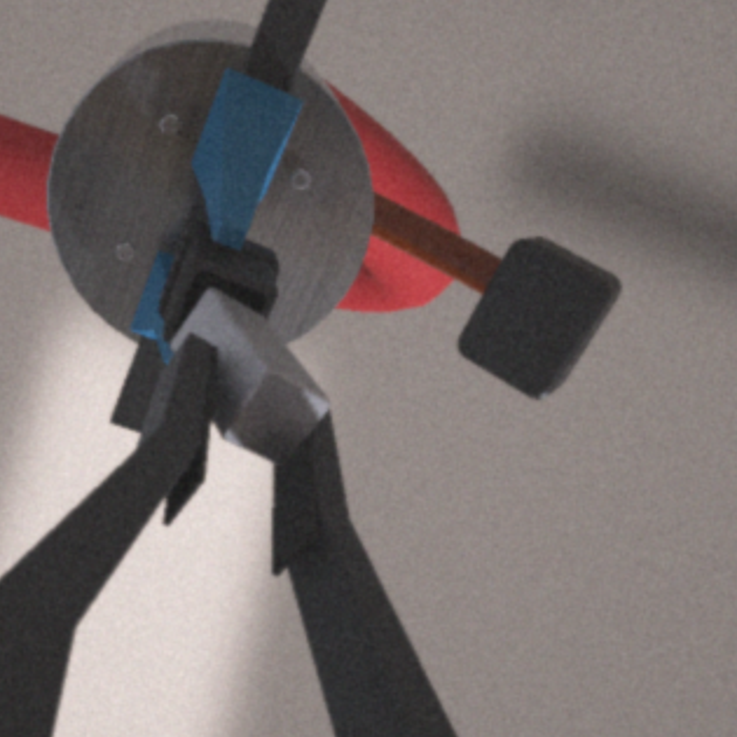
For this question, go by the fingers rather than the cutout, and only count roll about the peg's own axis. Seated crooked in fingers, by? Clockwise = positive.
+4°

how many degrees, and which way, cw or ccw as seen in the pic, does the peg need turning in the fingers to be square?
4° ccw

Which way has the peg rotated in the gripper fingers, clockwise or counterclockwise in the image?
Clockwise

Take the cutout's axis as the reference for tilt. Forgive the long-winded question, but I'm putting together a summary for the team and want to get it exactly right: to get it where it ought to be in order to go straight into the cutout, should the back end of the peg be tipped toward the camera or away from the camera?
Toward

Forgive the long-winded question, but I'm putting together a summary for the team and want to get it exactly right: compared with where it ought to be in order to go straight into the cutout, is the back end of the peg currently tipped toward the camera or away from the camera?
Away

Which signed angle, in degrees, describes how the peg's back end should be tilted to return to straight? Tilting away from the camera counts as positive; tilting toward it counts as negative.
-8°

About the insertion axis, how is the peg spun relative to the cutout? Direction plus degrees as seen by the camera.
CW 14°

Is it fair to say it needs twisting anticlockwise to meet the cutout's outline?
Yes

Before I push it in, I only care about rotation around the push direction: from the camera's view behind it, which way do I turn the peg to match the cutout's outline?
Counterclockwise

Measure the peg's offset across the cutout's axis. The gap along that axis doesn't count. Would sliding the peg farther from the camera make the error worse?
Yes

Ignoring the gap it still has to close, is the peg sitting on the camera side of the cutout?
No

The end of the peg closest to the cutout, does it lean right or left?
It leans left.

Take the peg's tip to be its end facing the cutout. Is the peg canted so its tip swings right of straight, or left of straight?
Left

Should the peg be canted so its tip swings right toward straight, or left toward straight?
Right
